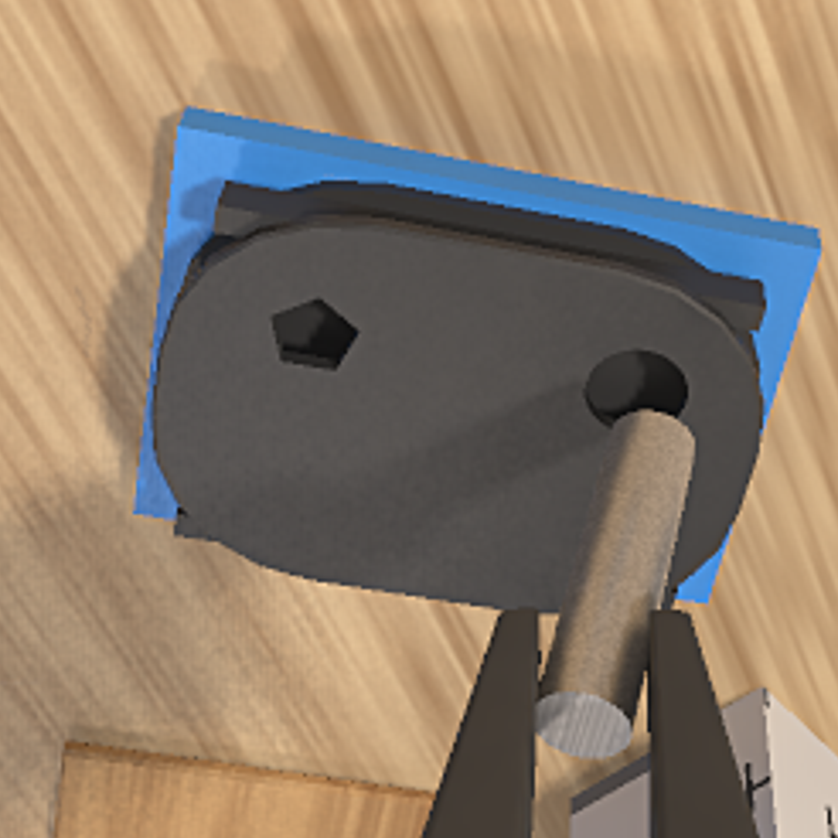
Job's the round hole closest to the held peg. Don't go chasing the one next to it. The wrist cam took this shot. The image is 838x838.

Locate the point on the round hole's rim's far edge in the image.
(637, 434)
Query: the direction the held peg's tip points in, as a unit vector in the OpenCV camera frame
[0.15, -0.58, 0.80]
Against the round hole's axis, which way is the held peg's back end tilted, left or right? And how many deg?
left, 11.0°
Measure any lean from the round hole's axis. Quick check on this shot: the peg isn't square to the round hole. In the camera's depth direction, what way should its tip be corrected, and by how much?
Away from the camera, 6.3°
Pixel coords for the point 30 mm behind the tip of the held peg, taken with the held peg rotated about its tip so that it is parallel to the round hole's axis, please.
(658, 671)
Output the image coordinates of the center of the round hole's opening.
(636, 392)
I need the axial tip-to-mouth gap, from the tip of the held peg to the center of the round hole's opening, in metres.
0.0099 m
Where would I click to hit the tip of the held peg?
(652, 443)
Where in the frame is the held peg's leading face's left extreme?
(609, 438)
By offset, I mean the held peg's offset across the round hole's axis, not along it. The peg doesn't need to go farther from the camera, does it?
Yes, it does.
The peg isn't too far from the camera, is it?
No, it isn't.
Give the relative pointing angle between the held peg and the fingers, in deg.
12.6°
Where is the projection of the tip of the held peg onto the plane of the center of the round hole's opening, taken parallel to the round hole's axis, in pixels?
(651, 382)
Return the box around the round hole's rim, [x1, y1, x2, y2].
[584, 350, 687, 433]
